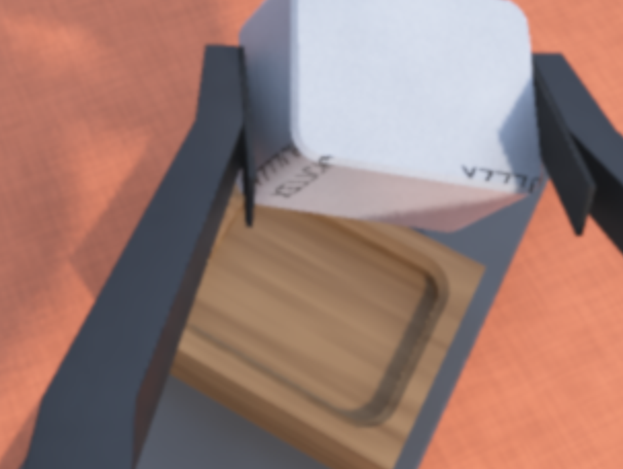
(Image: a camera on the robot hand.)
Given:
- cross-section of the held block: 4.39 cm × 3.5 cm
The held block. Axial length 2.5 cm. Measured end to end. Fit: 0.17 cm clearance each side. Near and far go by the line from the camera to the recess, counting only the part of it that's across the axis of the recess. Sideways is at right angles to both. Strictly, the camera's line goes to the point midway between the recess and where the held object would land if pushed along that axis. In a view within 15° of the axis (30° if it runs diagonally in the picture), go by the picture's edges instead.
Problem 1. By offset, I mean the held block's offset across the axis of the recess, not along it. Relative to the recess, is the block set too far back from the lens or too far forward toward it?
Too far back from the lens, 9 mm.

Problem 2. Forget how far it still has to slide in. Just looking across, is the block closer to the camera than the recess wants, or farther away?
farther away

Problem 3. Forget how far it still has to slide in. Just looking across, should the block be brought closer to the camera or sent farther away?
closer

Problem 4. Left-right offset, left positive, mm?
3 mm

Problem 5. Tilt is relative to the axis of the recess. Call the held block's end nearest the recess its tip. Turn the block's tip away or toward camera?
toward

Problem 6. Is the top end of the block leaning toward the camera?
Yes

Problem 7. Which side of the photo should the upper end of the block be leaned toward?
The left.

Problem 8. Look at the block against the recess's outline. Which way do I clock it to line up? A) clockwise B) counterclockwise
A
